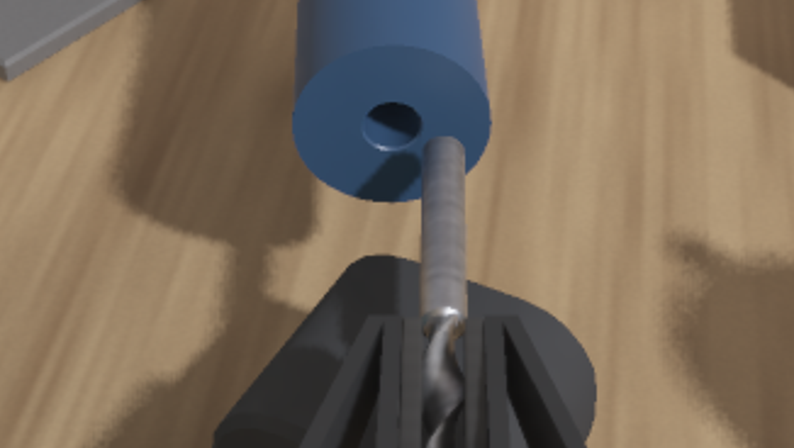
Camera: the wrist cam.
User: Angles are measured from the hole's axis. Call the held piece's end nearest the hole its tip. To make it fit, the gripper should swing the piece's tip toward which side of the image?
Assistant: Left
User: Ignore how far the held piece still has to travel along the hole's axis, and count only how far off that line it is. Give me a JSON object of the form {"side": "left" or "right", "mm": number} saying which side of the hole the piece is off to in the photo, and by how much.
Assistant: {"side": "right", "mm": 5.0}
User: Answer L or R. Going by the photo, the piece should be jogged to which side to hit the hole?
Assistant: L
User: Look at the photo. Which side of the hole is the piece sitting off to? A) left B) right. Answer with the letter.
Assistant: B
